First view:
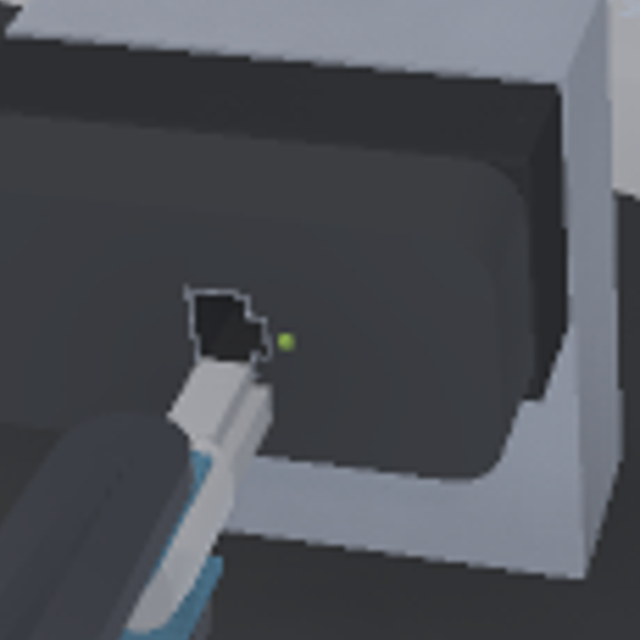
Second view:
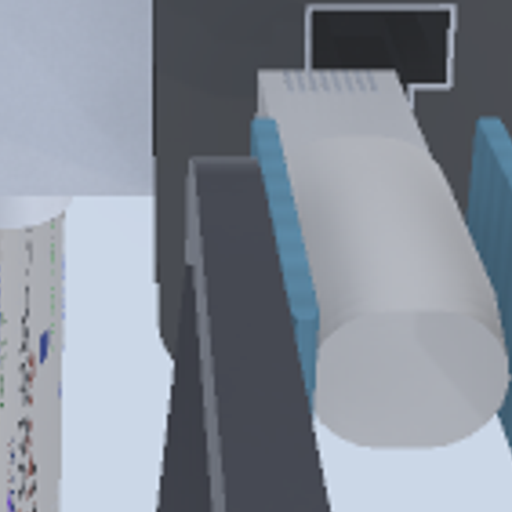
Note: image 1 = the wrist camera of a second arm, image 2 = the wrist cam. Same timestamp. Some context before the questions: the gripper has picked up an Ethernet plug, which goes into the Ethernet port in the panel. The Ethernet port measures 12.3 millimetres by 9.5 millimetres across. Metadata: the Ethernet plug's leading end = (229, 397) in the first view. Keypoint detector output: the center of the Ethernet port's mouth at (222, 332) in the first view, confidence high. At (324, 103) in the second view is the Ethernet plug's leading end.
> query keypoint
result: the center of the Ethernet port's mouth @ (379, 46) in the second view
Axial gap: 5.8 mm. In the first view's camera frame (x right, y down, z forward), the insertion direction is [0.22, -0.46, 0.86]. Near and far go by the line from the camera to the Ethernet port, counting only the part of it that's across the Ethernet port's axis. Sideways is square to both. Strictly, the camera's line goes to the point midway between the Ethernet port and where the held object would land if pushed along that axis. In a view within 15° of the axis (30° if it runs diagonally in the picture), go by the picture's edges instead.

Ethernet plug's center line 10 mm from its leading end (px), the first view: (202, 448)
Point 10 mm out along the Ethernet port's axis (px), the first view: (193, 382)
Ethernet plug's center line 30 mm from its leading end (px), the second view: (393, 330)
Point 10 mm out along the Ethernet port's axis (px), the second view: (397, 98)
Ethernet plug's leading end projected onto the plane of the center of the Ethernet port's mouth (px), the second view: (316, 73)
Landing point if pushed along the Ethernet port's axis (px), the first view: (245, 368)

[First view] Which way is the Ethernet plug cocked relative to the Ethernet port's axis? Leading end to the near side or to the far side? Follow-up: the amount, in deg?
Far side, 2.7°

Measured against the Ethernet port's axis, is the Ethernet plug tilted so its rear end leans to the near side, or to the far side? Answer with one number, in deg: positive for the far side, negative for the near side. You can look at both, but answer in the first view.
-2.7

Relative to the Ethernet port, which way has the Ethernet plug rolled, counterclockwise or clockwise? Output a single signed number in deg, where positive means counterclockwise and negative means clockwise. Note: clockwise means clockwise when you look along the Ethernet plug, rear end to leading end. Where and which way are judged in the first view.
-1.0

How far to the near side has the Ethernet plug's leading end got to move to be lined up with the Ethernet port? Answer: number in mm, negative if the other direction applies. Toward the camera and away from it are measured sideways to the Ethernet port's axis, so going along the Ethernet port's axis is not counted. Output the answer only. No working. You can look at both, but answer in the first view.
3.6

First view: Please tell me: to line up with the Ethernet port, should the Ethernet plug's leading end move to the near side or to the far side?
Near side

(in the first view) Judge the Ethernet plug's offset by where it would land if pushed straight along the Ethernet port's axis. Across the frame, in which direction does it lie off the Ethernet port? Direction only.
right

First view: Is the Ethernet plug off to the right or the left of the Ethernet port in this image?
The right
